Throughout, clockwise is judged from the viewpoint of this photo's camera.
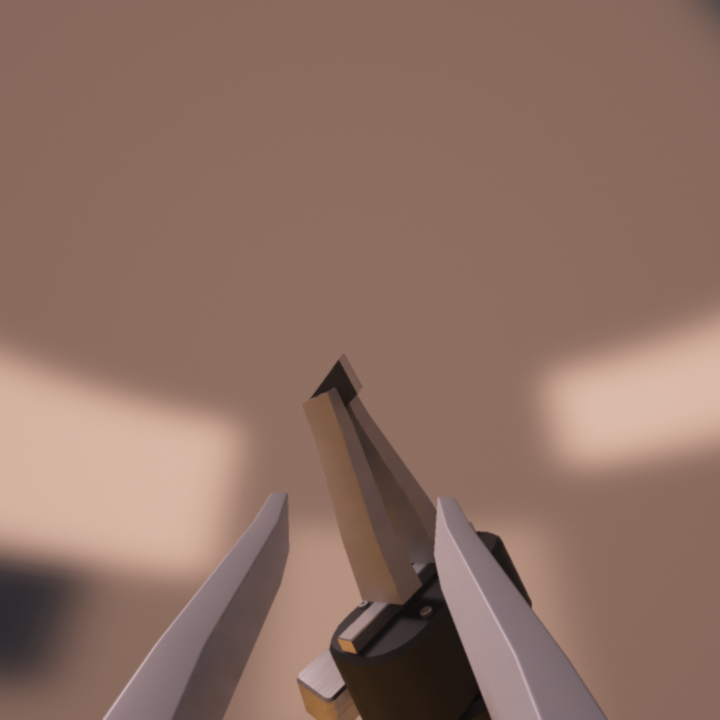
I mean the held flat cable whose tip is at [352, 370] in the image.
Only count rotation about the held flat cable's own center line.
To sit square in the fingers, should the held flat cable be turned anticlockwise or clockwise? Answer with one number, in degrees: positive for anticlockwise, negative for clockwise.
10
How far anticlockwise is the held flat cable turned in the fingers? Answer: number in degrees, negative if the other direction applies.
-10
